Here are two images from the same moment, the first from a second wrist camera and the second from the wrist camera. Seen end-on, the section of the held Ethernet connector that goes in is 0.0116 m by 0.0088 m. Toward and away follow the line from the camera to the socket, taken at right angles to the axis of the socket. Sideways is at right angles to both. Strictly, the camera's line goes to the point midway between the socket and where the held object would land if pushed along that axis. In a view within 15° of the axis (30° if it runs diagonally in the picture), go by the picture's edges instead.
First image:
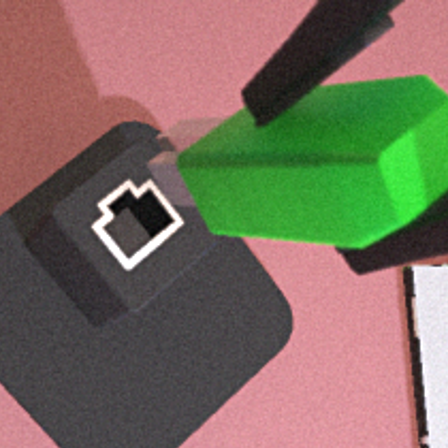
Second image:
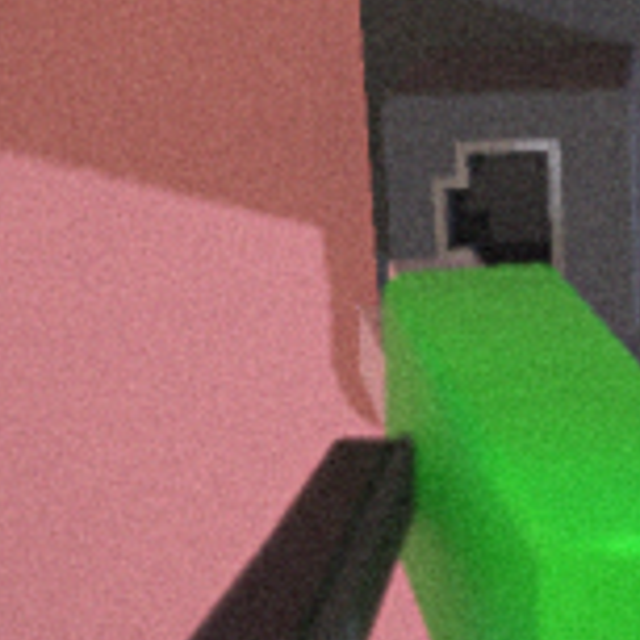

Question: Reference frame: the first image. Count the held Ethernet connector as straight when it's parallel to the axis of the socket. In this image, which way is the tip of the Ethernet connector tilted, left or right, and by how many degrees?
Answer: Left, 11 degrees
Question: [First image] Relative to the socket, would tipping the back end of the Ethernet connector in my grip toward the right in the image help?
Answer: No
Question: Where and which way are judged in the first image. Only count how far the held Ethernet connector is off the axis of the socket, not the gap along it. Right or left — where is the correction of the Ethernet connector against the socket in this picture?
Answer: Right
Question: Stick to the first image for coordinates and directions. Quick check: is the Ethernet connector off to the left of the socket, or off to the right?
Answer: It's off to the left.
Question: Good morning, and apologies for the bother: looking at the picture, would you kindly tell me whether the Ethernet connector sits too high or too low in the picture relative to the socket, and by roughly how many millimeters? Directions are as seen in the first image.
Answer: Too high, by 1.5 mm
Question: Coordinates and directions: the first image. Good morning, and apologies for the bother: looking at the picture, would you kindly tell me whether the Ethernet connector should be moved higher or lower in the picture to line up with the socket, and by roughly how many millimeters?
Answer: Lower, by 1.5 mm
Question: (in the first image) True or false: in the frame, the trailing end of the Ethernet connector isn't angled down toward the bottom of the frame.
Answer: False
